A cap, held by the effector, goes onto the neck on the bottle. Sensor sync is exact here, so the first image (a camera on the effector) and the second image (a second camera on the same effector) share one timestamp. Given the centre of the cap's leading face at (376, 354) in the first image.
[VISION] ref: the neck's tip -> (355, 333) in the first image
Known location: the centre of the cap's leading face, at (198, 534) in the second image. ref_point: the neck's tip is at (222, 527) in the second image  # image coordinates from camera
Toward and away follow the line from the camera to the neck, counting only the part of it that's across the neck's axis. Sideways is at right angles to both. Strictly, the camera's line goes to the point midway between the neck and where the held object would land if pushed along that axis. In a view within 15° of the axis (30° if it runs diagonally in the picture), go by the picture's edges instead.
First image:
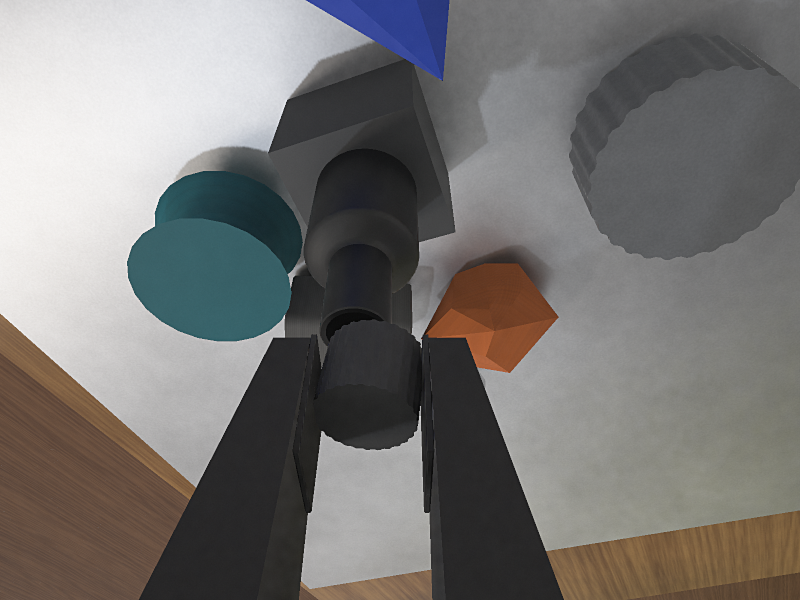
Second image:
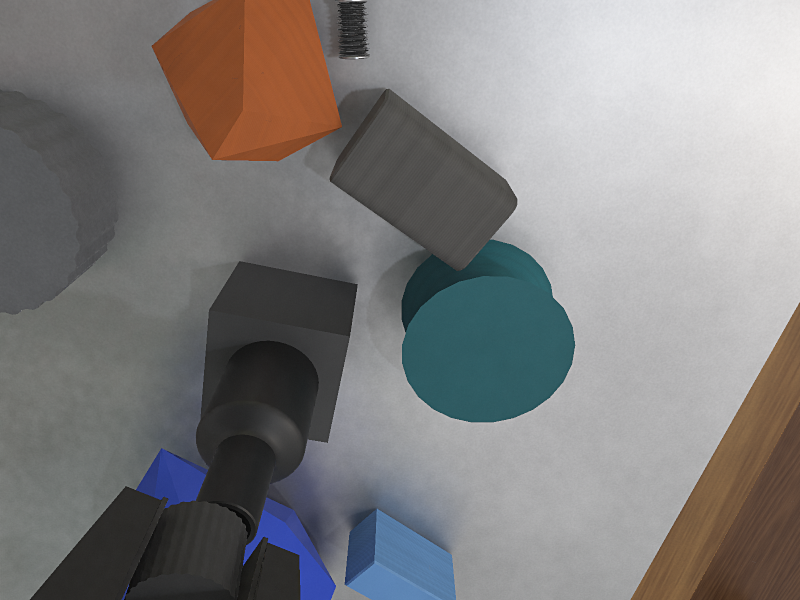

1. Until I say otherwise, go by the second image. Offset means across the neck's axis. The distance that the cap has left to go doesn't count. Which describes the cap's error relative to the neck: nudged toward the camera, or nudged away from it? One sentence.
It's nudged toward the camera.
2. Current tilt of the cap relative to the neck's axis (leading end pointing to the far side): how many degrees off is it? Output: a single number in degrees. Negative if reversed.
-0.5
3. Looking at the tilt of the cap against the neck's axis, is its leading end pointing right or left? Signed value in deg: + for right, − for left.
-6.2
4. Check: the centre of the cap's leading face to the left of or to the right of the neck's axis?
Left
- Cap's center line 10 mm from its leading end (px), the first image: (368, 398)
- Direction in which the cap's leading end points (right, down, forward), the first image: [0.11, -0.67, 0.74]
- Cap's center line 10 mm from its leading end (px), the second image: (186, 583)
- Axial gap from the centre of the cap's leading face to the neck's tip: 4.3 mm
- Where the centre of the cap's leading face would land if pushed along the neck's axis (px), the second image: (205, 515)
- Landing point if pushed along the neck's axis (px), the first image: (377, 337)
